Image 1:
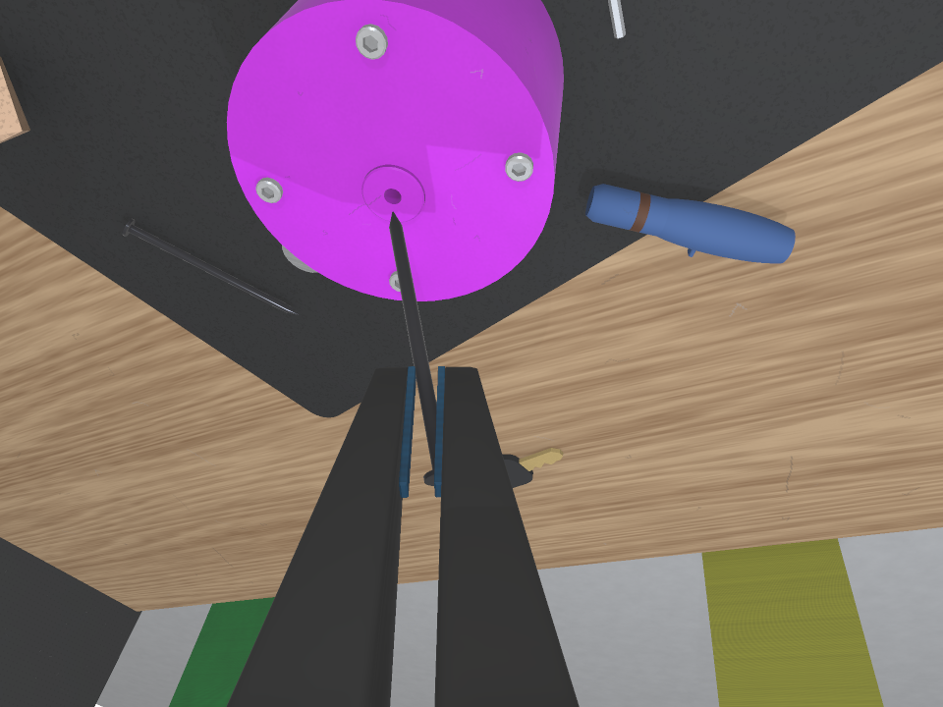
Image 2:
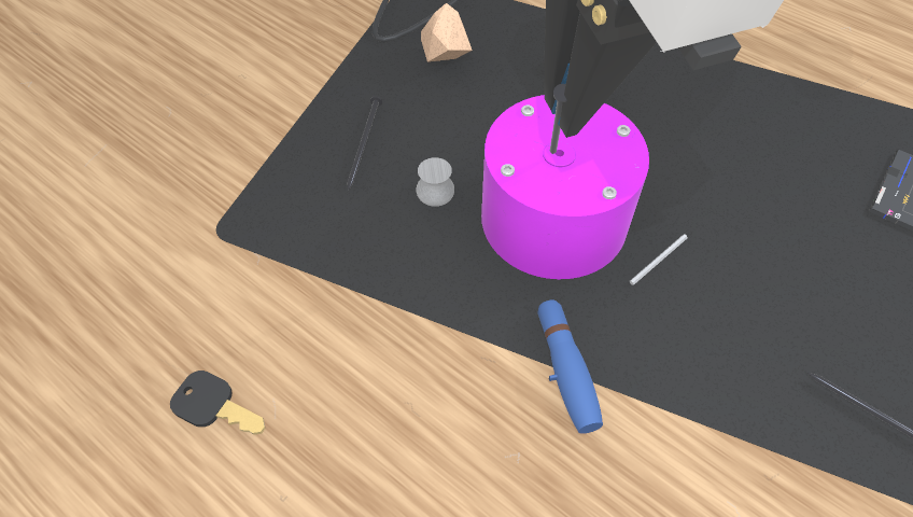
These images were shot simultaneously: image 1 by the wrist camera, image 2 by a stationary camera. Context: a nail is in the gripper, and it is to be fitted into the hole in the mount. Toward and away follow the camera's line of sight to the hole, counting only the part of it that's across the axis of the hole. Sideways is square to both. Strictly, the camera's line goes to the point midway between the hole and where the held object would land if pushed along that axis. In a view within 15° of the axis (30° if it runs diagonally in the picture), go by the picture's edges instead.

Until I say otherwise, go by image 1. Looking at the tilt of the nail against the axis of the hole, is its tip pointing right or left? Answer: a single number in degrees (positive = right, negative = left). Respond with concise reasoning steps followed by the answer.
Tip at (392, 212)
50 mm back along its center line: (426, 389)
If it were straight, that would be at (334, 359)
The difference has a component of 98.1 px right
At about 5.05 px/mm, that's 98.1 / 5.05 = 19.4 mm
Its tail end leans asin(19.4 / 50) = 23° that way, so its tip points left
Final answer: -23

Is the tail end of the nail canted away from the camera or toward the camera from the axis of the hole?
away

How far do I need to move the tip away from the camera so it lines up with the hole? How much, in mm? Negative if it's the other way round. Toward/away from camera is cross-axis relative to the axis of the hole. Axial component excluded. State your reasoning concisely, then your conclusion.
Image 1: tip at (392, 212), hole at (392, 196)
Image 2: tip at (552, 153), hole at (559, 153)
Let g be the gap along the axis, d the offset away from image 1's camera, and s the offset to the right in image 1
s ≈ 1.5 mm
In image 1 it looks 3.5 mm out along the axis: 0.58 g + 0.81 d - 0.01 s = 3.5
In image 2 it looks -0.9 mm out along the axis: 0.68 g - 0.15 d - 0.72 s = -0.9
Solving: g = 1.1 mm, d = 3.6 mm
Final answer: -3.6
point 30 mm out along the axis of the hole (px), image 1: (360, 274)
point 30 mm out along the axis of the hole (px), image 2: (567, 106)
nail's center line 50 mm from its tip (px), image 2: (559, 112)
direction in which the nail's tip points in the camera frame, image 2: [0.07, 0.19, 0.98]
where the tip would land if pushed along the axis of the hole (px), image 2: (552, 155)
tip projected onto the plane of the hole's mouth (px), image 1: (393, 209)
